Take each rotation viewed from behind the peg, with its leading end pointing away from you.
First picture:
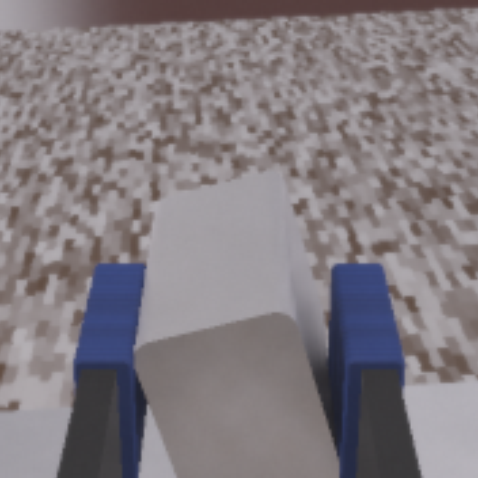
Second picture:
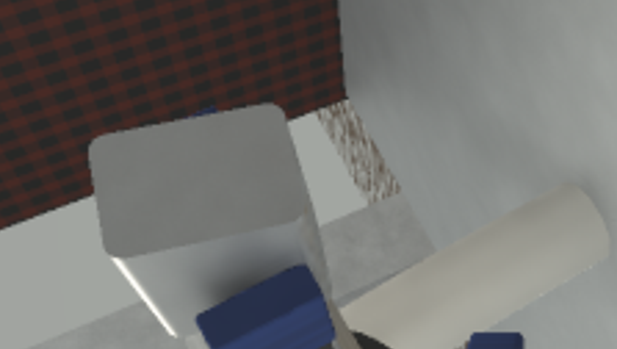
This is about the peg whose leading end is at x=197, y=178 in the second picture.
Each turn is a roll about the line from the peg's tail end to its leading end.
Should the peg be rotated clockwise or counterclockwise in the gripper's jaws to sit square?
Clockwise
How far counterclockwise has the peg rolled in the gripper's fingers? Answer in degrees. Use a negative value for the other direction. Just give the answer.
16
